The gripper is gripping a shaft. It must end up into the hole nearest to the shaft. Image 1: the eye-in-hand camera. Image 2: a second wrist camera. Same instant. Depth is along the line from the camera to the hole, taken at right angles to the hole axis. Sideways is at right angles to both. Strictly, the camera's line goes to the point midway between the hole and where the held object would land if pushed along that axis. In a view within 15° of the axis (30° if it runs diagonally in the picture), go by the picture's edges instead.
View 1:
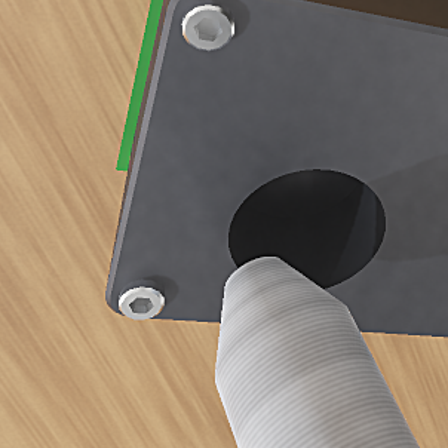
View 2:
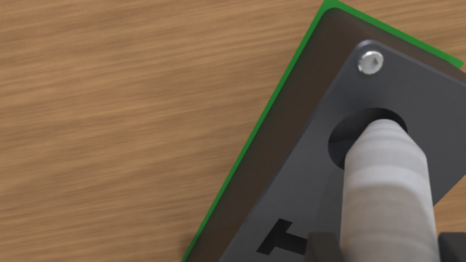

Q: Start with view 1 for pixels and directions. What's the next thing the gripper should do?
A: Tilt the shaft's tail end 17° left and 14° to the near side, pivoting on its leading end. Shift the shaft 9 mm right. Then push it straight in.

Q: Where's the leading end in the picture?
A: (254, 277)

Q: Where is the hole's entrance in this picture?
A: (308, 233)

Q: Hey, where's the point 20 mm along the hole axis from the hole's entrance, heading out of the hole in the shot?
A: (323, 337)

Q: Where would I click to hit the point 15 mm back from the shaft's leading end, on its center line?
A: (294, 368)

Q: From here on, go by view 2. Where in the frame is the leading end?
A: (383, 130)

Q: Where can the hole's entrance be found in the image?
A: (367, 142)

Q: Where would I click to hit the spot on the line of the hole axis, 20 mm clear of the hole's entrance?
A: (391, 183)

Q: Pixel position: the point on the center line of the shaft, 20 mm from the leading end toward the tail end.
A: (385, 188)

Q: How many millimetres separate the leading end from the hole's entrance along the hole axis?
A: 7 mm

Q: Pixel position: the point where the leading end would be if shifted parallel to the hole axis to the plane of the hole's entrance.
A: (374, 118)

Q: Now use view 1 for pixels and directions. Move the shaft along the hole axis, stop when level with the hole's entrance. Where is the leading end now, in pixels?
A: (253, 243)

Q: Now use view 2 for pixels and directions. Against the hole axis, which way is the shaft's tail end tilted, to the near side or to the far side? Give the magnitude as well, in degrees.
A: 4° to the far side

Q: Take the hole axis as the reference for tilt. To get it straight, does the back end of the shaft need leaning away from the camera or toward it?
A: Toward the camera
